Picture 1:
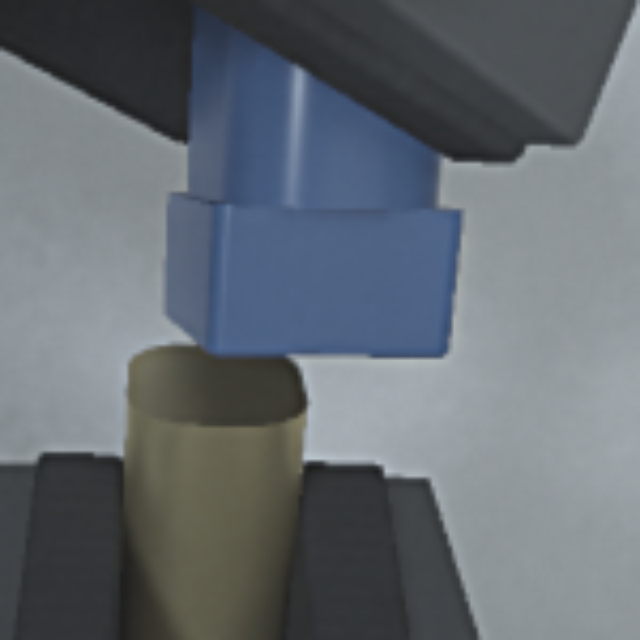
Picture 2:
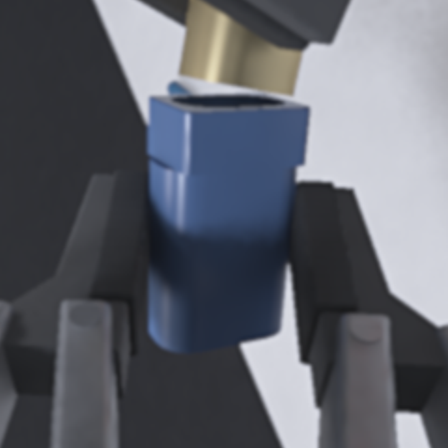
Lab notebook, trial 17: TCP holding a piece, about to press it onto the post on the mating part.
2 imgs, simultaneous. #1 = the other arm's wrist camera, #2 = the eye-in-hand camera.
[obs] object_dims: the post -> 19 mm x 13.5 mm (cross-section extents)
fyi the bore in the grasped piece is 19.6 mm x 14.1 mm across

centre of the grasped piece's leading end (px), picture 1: (294, 335)
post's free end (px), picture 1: (216, 381)
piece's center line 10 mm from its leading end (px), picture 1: (303, 199)
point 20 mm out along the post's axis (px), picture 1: (233, 104)
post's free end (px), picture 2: (236, 85)
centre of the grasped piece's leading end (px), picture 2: (228, 100)
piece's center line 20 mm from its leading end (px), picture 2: (222, 213)
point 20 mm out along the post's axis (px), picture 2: (212, 207)
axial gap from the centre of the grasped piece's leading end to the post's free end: 2.8 mm
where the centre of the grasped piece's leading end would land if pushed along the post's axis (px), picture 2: (231, 84)
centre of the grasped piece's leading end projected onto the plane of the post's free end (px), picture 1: (291, 370)
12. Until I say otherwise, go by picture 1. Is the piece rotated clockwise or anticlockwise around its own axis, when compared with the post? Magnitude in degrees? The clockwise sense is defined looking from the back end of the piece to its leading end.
8° anticlockwise
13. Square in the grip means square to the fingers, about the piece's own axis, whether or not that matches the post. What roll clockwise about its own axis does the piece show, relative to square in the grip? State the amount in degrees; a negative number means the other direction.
25
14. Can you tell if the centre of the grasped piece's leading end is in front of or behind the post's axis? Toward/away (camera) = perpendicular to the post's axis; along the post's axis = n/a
behind
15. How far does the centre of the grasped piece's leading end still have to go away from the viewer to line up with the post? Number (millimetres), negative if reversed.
-3.8
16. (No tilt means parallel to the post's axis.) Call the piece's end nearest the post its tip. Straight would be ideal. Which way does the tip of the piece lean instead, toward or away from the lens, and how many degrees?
Toward the lens, 10°
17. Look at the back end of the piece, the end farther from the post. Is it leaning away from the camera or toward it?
Away
